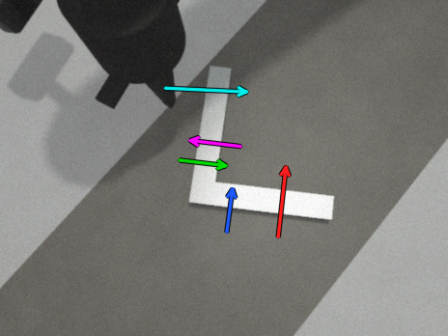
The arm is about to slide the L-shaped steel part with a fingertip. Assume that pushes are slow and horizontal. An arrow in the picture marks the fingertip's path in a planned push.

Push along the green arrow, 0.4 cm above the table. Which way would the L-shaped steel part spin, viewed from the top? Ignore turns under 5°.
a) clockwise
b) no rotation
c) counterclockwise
b
